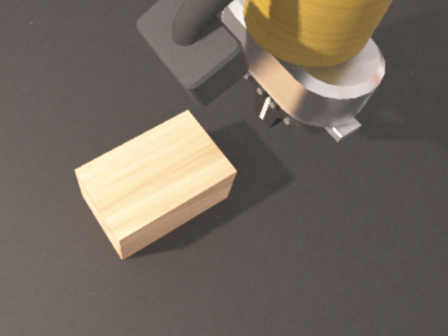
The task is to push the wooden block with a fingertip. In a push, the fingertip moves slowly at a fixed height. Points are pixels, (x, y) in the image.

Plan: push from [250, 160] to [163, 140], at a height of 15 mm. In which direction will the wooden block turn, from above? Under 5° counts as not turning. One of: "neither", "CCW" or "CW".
CCW
